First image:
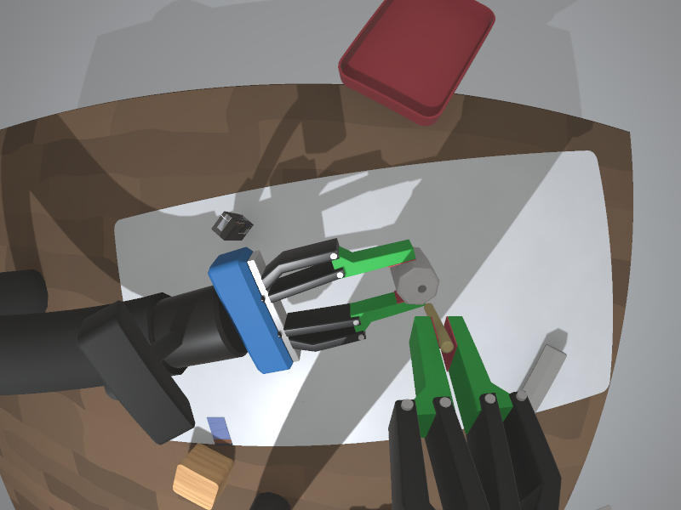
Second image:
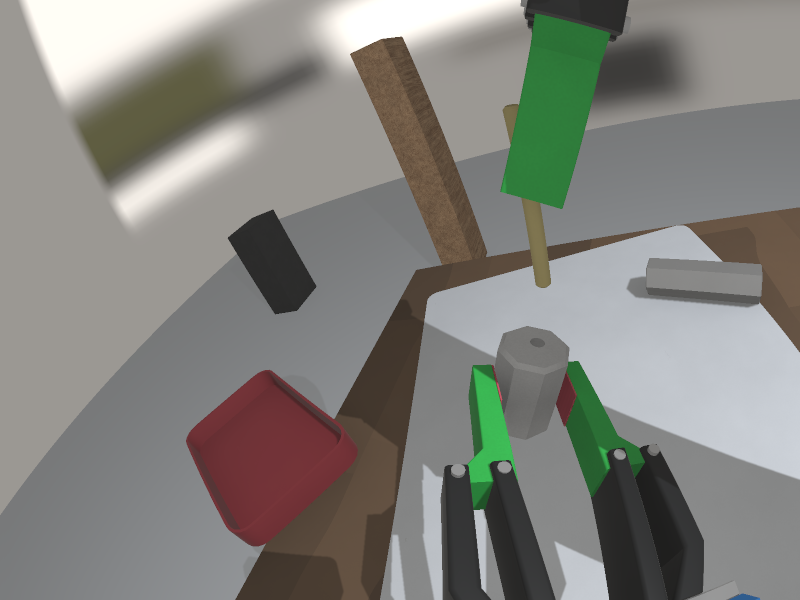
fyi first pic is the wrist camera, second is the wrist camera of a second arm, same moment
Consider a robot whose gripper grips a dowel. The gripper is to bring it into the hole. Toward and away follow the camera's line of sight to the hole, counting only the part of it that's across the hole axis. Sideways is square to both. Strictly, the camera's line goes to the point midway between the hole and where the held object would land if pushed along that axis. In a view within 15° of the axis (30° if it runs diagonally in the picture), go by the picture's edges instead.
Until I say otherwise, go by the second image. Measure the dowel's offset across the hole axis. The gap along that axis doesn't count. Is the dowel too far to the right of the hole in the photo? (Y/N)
N
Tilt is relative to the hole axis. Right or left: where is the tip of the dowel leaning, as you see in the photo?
right
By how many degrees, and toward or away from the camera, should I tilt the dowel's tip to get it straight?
8 degrees, toward the camera.
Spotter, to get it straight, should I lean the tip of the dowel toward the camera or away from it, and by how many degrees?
Toward the camera, 8°
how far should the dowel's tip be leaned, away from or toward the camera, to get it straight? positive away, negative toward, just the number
-8°
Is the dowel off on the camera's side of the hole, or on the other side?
the camera's side
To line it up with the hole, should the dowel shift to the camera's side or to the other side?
the other side
